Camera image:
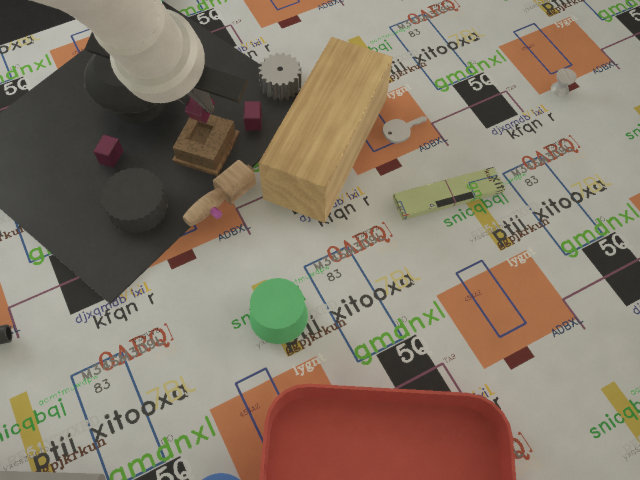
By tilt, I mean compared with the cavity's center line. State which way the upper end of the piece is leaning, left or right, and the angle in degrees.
Left, 11 degrees
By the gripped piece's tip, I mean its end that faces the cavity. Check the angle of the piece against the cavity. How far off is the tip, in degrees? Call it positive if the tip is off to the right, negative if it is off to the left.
+11°
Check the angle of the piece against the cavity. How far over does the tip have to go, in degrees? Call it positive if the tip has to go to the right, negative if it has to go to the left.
-11°
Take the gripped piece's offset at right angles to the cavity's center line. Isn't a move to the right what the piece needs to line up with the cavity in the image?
No
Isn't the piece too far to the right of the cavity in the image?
Yes
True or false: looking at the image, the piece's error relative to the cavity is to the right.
True
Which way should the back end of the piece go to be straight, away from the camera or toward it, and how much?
Away from the camera, 17 degrees.
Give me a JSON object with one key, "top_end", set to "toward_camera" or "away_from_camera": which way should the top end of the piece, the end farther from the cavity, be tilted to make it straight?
{"top_end": "away_from_camera"}
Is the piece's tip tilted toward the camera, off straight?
No.
